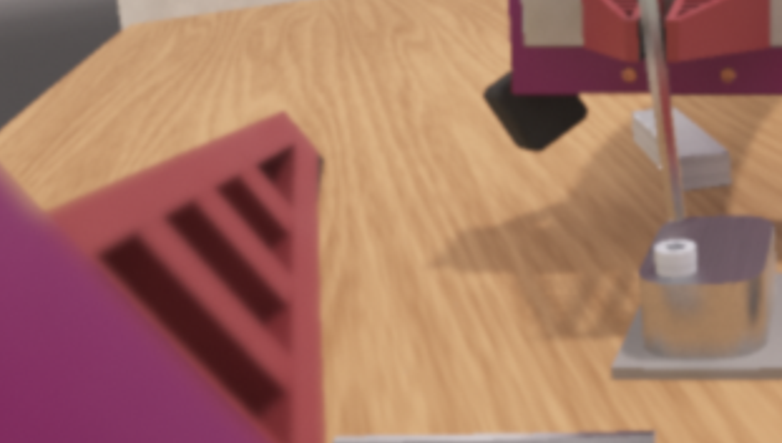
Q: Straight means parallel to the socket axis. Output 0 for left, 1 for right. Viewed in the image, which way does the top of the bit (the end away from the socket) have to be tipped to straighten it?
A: 1
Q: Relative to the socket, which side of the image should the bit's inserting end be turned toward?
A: Left
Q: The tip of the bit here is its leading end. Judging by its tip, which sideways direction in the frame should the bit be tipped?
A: Left
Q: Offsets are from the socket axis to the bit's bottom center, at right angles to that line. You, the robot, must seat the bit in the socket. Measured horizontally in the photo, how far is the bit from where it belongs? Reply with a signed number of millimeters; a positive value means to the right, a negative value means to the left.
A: +1.1 mm
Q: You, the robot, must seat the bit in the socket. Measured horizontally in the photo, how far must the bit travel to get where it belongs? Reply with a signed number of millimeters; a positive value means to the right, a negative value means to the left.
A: -1.1 mm
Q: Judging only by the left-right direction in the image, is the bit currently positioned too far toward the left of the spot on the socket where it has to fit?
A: No
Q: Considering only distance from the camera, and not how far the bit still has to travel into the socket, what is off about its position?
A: It is too far from the camera
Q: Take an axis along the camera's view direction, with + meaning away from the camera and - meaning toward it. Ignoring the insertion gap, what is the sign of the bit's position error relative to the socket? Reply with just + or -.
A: +
